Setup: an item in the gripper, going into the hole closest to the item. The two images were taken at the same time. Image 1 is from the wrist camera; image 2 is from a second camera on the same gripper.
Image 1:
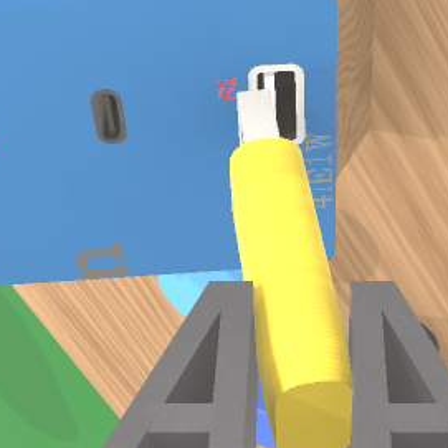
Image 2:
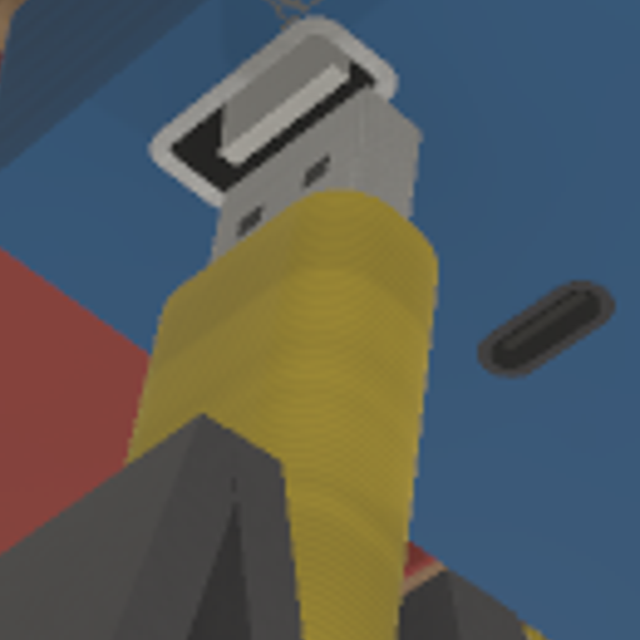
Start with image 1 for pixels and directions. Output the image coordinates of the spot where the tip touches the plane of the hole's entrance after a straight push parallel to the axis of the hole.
(253, 113)
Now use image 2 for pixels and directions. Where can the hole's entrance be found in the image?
(272, 116)
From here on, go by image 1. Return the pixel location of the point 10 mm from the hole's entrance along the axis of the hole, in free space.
(281, 155)
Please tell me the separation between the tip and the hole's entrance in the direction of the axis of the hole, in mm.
2 mm
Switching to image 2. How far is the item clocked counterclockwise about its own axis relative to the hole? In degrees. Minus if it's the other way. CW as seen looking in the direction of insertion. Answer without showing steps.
-1
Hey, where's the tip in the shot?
(321, 161)
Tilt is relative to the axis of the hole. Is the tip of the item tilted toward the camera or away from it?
away
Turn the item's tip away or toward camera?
toward
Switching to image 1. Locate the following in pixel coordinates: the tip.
(254, 122)
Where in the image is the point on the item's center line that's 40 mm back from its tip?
(300, 352)
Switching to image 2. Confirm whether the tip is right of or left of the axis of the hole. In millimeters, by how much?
Right, 3 mm
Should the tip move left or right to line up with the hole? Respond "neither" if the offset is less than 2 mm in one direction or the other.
Left
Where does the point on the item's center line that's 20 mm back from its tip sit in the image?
(281, 387)
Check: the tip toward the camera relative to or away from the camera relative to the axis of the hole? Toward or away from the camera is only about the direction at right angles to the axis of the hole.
Away
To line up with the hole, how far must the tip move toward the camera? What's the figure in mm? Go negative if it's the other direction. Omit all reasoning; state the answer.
+1
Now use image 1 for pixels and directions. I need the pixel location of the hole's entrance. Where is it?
(277, 107)
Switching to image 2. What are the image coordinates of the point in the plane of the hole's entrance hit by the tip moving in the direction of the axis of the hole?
(323, 139)
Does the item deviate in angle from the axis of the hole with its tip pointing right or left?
Right
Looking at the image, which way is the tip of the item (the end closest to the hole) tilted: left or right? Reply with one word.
right
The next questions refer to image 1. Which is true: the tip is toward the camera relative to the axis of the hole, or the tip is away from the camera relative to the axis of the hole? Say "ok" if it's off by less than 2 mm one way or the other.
ok
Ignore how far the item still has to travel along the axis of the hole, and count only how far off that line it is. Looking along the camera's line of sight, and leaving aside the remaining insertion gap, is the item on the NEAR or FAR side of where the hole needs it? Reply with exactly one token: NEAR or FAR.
FAR
